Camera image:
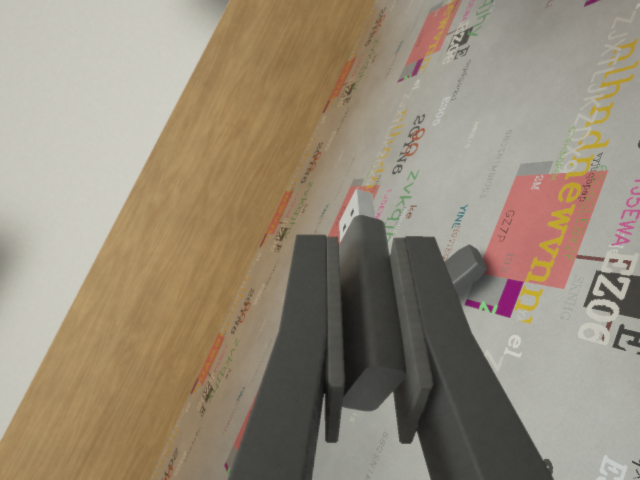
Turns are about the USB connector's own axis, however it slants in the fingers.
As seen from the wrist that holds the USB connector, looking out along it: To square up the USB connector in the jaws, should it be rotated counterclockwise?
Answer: yes
